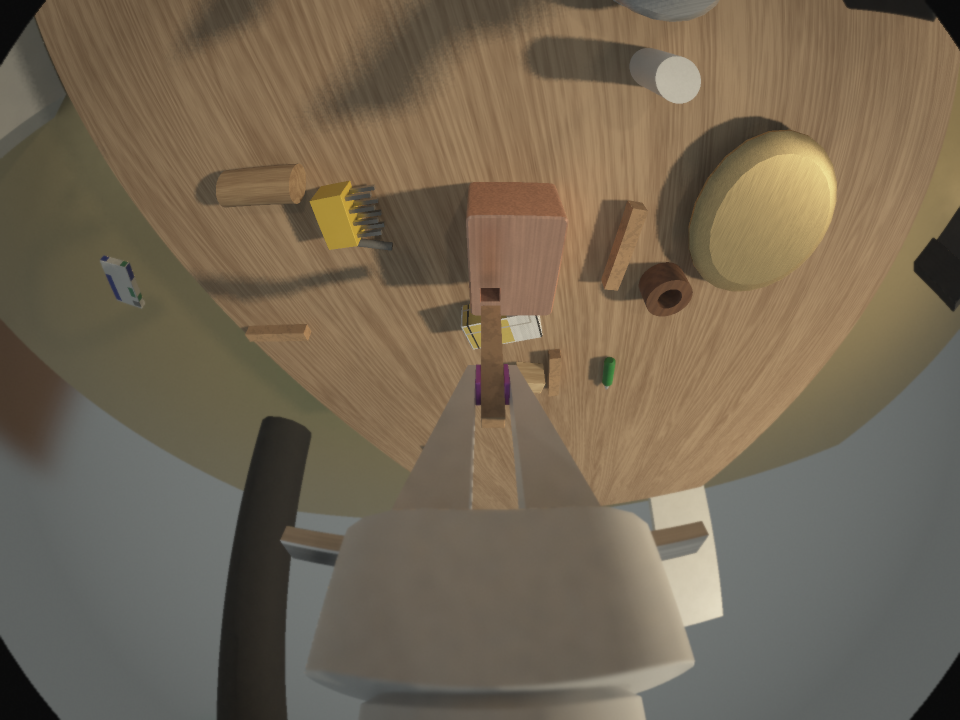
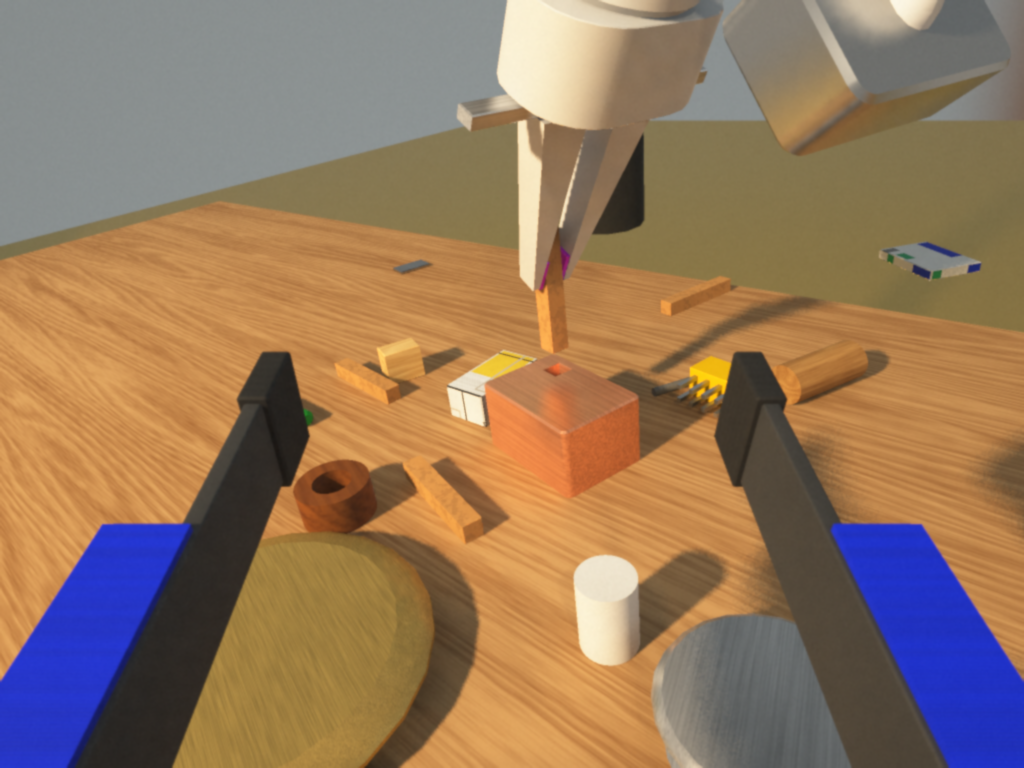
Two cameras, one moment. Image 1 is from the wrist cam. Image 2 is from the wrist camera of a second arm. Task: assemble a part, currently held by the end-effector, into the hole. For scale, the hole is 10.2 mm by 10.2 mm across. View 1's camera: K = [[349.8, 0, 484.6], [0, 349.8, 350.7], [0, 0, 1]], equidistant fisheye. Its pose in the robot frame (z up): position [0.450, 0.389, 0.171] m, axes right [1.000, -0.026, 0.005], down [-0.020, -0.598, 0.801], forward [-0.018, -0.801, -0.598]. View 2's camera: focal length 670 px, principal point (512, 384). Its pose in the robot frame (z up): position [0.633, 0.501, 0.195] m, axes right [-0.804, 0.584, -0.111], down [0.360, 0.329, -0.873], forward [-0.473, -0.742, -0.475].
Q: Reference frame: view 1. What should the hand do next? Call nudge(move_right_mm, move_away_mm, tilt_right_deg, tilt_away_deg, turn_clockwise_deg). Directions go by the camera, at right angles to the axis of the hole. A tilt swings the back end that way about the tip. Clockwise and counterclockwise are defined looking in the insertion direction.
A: nudge(0.0, -0.2, 0, 0, 0)

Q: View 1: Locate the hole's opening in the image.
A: (490, 295)

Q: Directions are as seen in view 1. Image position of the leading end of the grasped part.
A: (490, 311)

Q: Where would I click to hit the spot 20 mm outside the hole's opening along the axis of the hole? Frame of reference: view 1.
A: (490, 323)

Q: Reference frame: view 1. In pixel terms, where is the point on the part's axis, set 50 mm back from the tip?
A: (492, 397)

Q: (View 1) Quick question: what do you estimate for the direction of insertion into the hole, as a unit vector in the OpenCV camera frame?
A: [0.00, -0.80, 0.60]

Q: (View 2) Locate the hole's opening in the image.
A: (557, 369)

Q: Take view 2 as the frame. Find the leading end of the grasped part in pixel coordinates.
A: (555, 348)

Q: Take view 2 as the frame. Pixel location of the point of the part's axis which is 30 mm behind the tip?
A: (549, 292)

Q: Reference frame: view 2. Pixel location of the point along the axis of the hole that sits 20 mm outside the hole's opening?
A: (554, 333)

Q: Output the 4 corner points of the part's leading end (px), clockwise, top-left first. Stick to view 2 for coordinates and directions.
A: (541, 348), (556, 342), (568, 347), (553, 354)

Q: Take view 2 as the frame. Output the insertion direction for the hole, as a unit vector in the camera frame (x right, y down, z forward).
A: [0.11, 0.87, 0.47]

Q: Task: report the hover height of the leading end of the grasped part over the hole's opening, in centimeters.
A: 1.20 cm

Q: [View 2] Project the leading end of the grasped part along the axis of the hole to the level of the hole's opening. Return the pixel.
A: (557, 369)

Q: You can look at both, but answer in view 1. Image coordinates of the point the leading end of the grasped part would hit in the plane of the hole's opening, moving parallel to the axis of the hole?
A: (490, 295)
